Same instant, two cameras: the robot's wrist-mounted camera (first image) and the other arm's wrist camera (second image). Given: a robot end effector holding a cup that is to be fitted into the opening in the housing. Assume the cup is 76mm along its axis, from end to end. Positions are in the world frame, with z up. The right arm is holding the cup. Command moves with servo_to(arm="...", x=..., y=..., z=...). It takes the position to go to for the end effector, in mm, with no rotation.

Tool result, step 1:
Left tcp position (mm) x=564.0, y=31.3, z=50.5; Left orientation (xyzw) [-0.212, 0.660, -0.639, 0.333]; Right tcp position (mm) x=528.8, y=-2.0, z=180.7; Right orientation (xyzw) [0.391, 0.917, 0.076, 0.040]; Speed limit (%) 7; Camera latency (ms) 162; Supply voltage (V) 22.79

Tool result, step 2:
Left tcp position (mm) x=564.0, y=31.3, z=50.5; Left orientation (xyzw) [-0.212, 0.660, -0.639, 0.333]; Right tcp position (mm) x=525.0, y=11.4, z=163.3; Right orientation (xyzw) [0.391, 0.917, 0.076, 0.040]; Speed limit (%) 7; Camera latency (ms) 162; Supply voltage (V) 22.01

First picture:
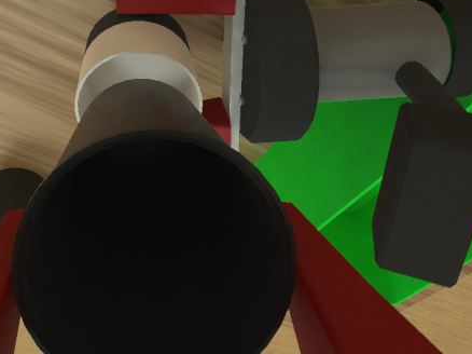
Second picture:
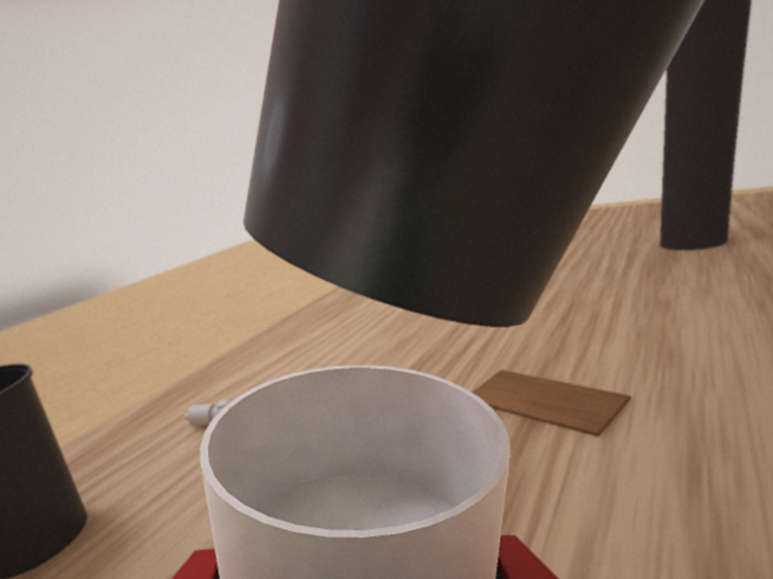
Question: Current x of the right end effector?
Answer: 525.0 mm
